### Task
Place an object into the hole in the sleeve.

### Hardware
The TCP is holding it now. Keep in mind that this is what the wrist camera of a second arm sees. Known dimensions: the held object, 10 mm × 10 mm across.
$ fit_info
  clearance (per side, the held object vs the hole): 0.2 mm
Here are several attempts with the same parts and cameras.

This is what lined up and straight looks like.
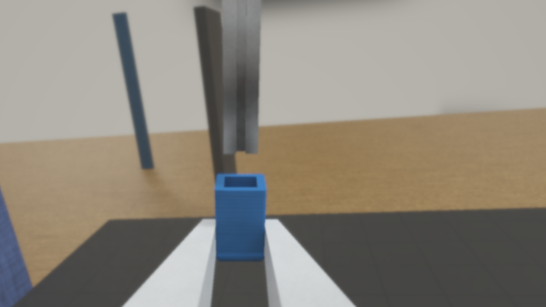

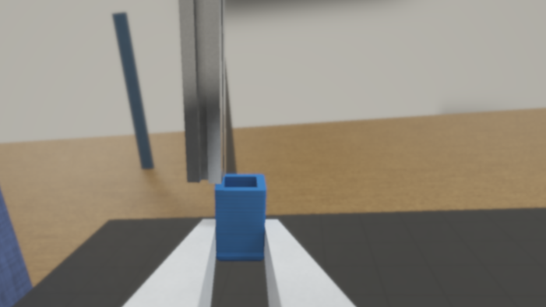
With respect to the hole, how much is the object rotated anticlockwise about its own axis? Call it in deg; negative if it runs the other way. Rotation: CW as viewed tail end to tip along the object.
-6
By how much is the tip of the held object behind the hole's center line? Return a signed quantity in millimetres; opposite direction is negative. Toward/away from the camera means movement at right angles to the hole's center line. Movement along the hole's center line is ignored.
-4.4
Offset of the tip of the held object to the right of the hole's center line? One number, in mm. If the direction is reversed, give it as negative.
-10.2
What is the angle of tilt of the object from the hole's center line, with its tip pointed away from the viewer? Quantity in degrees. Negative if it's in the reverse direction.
0
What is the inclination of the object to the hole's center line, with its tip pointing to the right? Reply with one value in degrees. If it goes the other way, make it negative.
0

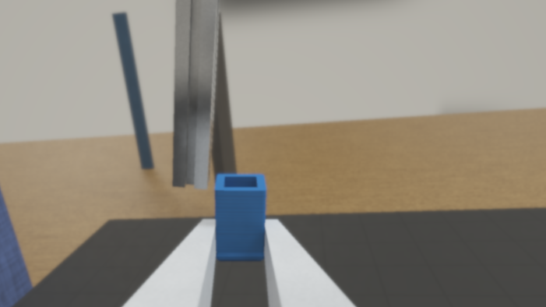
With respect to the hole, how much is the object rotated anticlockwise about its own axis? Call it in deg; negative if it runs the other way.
-1
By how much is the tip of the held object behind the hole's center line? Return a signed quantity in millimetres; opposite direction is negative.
-4.1
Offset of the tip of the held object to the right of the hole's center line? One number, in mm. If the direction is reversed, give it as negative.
-14.9
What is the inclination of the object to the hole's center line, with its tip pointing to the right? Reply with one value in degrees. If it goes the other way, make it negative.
-4

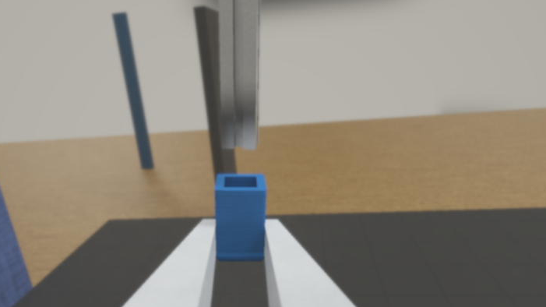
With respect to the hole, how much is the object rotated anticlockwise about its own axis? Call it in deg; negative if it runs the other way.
-8
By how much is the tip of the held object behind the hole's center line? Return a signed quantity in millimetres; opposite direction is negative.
-0.1
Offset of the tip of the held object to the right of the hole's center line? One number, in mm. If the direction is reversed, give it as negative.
0.0
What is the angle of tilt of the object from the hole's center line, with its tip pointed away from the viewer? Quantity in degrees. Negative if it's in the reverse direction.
-2
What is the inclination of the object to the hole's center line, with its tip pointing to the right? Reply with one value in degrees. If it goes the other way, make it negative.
1

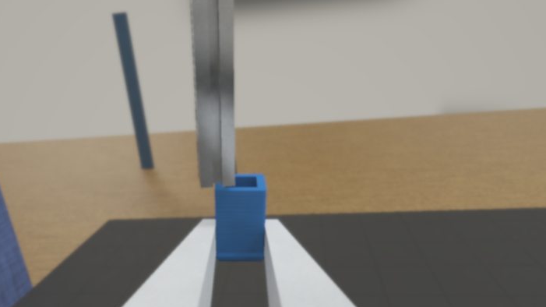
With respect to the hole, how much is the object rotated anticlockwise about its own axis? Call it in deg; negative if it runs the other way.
10
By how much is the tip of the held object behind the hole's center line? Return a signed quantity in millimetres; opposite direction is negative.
-4.5
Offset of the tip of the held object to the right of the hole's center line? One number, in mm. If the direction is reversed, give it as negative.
-7.6
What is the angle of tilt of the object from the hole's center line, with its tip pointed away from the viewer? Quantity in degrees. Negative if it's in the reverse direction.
3
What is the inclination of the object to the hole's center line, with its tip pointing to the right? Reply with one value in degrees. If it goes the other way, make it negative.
0
